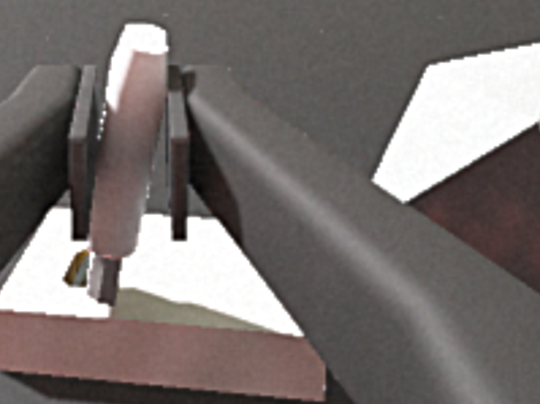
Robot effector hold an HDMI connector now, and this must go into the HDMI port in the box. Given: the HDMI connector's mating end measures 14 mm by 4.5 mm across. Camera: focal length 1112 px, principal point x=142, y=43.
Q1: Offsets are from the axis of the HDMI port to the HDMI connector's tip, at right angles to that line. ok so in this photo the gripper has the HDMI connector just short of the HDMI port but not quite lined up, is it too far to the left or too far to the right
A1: too far to the right
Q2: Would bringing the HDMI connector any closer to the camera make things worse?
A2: Yes
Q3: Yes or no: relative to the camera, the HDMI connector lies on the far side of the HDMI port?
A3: No
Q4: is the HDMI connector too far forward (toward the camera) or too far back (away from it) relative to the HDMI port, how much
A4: too far forward, 11.5 mm
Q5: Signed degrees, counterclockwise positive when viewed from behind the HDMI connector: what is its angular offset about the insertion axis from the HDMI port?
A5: +11
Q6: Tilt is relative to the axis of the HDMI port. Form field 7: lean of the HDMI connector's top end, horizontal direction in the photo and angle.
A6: Right, 10°
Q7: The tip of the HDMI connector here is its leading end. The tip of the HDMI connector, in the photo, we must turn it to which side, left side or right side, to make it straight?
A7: right
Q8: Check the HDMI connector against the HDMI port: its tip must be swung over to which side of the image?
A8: Right
